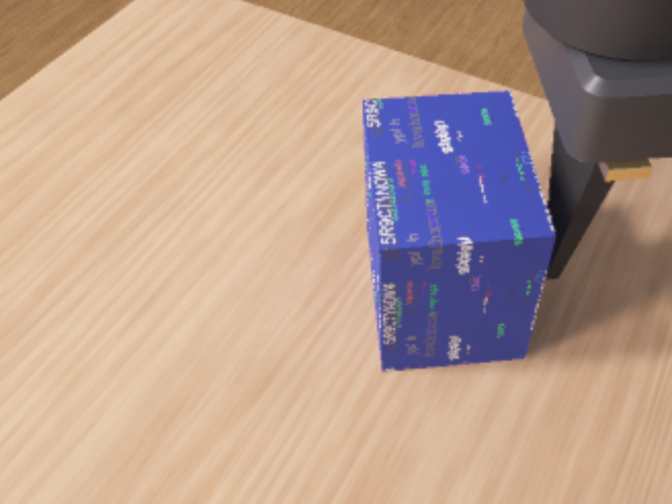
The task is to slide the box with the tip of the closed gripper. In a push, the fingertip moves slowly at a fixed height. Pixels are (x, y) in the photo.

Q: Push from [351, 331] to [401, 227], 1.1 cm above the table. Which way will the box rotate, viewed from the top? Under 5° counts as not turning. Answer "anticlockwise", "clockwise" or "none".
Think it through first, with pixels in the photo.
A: In the photo, it goes mostly up.
The center of mass is at [445, 232]. Projected to the push's height, it's at [442, 277].
The push's line passes left of the center of mass.
Pushing up, left of the center of mass, turns it clockwise.
Answer: clockwise
